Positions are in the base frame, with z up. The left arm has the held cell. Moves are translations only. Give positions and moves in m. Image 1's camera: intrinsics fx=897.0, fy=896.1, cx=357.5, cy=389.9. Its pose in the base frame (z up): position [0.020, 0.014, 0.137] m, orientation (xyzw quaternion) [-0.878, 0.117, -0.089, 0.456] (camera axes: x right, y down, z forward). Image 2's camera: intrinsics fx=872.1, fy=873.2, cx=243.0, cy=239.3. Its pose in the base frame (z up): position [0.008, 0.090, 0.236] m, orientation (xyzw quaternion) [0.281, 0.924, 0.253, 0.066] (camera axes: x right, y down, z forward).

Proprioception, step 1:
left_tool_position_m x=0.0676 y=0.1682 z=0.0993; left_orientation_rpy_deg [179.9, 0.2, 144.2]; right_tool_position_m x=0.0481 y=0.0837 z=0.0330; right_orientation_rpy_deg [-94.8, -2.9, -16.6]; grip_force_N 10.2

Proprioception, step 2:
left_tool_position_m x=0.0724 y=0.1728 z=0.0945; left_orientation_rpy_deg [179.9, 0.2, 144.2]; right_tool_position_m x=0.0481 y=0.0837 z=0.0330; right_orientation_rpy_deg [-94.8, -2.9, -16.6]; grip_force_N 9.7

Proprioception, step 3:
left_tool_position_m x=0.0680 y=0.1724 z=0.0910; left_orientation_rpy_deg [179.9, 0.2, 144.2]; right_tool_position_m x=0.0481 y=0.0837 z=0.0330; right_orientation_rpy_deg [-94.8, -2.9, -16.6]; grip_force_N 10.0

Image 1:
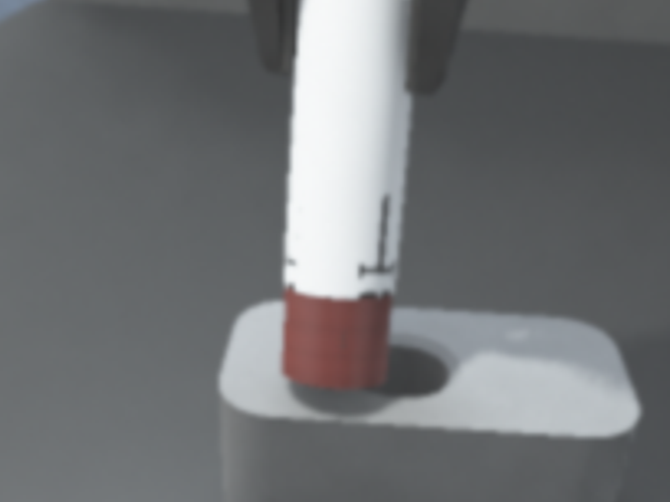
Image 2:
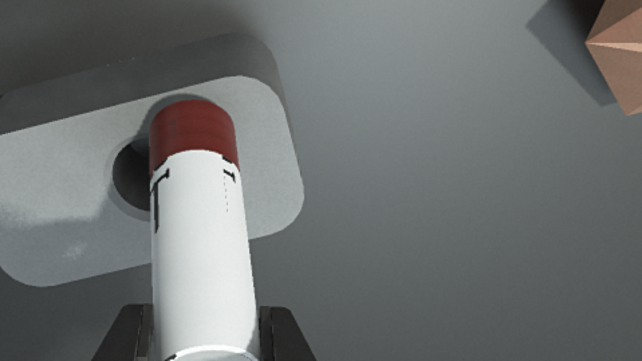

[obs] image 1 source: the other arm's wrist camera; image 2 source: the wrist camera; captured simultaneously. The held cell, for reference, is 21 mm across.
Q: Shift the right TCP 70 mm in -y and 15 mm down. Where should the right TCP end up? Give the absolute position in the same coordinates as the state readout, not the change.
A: x=0.0481 y=0.0137 z=0.0180
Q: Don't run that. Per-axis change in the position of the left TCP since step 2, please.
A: x=-0.0044 y=-0.0004 z=-0.0035
